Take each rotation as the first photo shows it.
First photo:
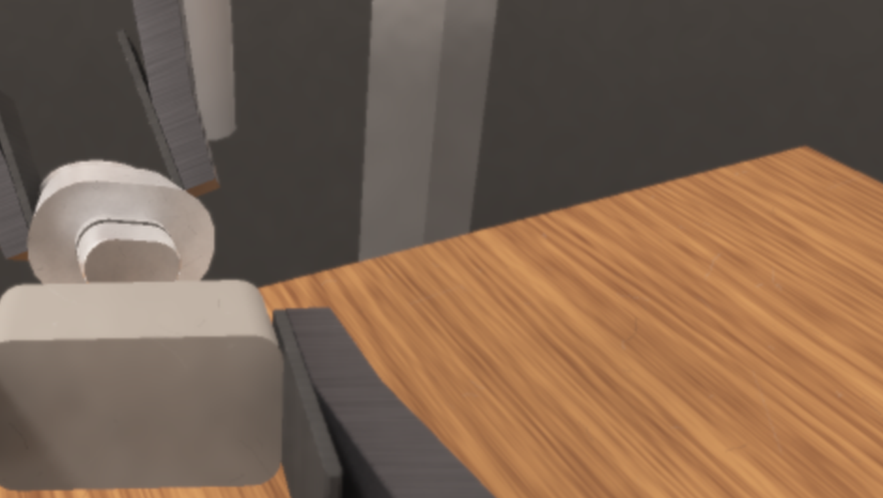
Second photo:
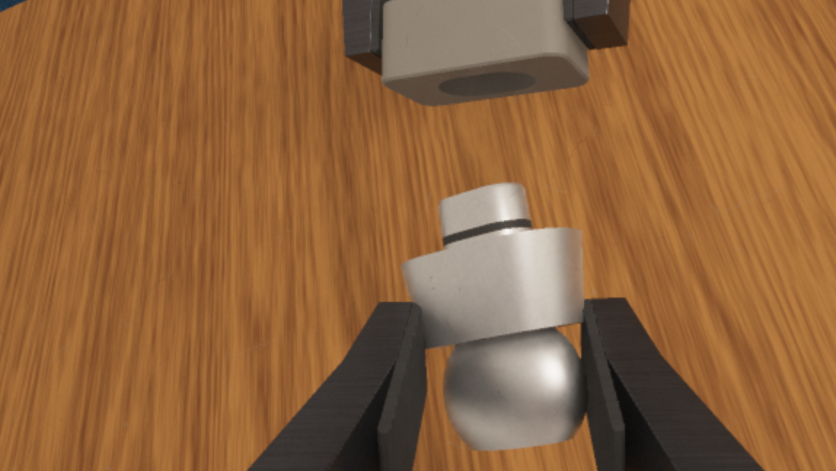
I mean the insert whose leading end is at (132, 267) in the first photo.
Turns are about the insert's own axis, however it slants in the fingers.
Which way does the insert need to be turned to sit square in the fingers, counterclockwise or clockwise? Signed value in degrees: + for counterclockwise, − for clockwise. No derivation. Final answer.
+30
